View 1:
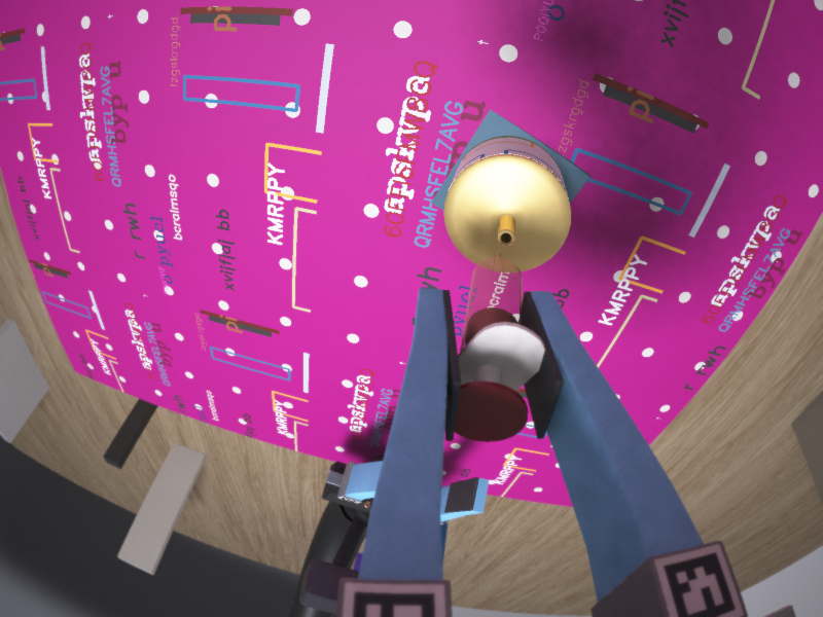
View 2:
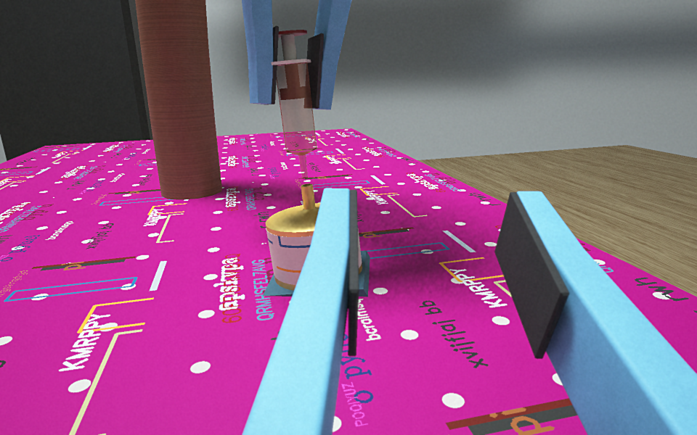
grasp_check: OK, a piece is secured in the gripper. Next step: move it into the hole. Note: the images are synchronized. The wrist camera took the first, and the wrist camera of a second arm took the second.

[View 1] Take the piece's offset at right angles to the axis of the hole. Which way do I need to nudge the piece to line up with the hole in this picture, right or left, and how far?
Right, 2.3 mm
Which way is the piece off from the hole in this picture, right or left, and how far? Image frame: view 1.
Left, 2.3 mm
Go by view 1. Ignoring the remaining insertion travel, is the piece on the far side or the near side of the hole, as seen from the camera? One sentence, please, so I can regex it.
It is on the far side.
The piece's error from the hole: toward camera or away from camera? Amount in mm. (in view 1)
Away from camera, 5.6 mm.
